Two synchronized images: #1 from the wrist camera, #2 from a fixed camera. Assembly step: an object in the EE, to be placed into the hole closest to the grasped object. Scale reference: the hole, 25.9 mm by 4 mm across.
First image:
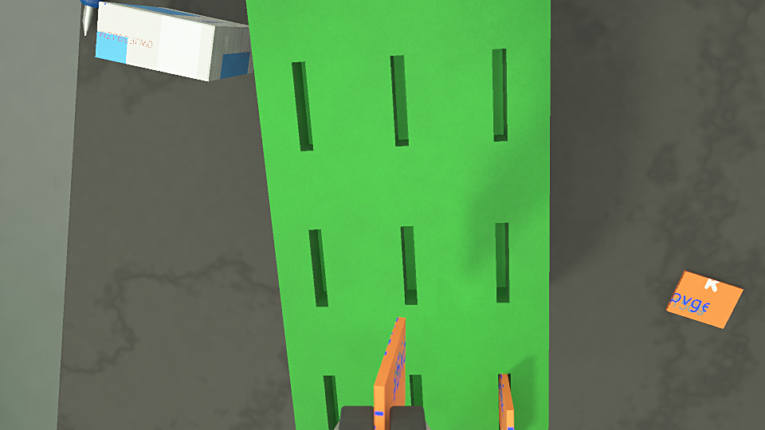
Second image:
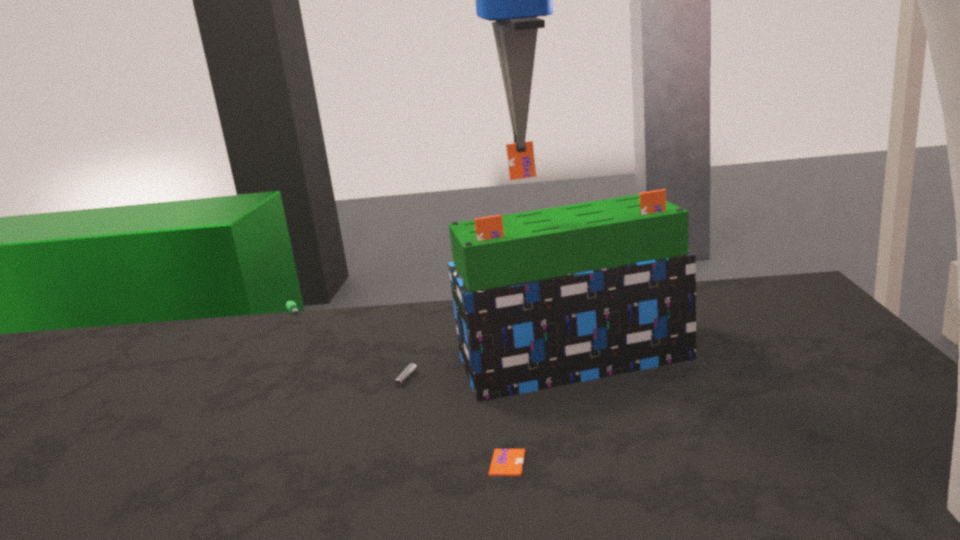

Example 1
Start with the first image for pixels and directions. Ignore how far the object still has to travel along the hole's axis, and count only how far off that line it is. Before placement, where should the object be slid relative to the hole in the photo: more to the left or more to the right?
It should be slid more to the left.

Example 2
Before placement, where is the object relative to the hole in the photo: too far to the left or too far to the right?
It's too far to the right.

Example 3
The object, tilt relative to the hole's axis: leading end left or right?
right

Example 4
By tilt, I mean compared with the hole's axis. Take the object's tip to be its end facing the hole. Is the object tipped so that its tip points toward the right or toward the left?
Its tip points toward the right.

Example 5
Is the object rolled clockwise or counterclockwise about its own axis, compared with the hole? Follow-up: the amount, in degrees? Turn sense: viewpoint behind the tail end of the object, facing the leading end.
4° clockwise

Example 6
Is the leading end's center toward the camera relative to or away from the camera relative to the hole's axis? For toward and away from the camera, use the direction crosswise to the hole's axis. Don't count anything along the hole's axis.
away

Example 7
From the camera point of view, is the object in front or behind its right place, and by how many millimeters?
Behind, 9.4 mm
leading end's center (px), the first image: (401,361)
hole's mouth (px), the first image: (409,266)
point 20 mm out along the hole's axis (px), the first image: (405,291)
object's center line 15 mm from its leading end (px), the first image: (392,393)
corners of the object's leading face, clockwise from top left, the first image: (397,316), (405,317), (405,403), (396,403)
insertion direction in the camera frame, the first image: [0.09, -0.27, 0.96]
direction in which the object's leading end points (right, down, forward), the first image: [0.17, -0.27, 0.95]
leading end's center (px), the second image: (523,178)
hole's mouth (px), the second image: (537,221)
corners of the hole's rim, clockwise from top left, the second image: (523,223), (550,219), (551,220), (524,224)
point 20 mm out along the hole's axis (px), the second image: (535,200)
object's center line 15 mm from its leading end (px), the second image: (521,161)
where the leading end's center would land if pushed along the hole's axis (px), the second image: (527,223)
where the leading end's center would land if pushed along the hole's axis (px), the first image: (410,295)
